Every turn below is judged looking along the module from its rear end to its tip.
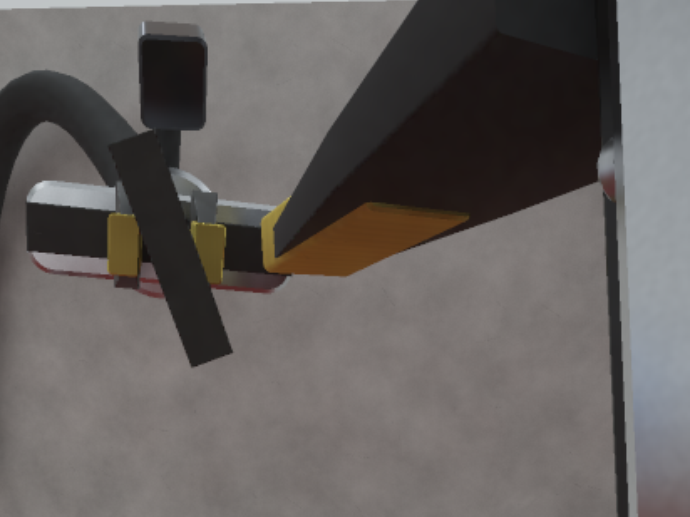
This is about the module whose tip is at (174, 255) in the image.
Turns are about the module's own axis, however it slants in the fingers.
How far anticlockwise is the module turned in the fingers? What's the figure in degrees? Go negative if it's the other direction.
-24.3
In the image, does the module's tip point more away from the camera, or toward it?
toward
